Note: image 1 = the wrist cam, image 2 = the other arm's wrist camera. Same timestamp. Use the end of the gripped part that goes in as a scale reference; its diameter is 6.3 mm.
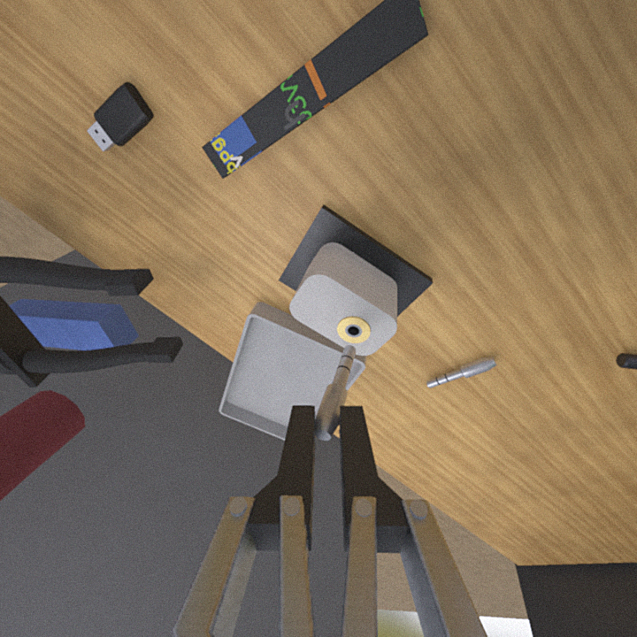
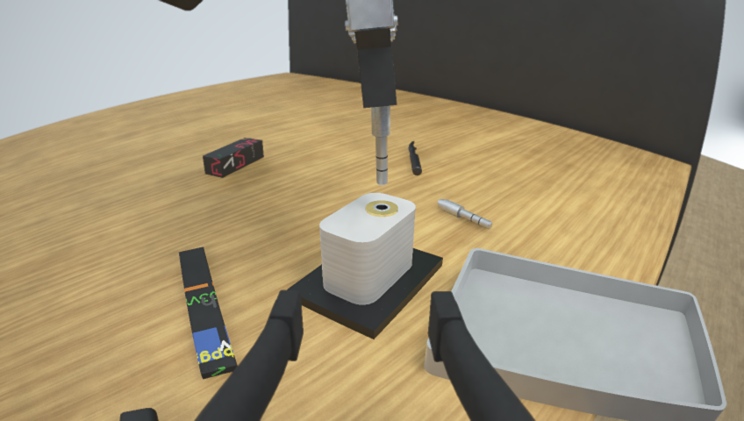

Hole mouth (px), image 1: (353, 330)
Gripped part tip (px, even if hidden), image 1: (350, 348)
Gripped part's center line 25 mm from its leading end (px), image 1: (339, 383)
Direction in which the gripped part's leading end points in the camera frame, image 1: [0.29, -0.56, 0.78]
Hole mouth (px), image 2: (381, 207)
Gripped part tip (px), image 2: (382, 183)
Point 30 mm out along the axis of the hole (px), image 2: (382, 157)
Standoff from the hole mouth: 14.7 mm
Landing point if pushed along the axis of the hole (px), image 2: (381, 207)
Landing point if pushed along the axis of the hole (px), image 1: (353, 330)

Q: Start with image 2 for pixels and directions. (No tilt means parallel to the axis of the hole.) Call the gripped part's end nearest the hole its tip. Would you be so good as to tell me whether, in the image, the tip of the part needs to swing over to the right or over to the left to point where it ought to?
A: It needs to swing 2° over to the left.

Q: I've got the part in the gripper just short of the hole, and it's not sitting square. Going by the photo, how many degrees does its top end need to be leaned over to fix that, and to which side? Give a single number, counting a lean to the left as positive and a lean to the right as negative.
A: -2°

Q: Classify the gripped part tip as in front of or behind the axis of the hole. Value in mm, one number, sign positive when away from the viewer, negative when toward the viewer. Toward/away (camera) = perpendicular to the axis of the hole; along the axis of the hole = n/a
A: +0.2

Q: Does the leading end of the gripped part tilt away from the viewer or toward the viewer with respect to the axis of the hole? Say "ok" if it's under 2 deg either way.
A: Away
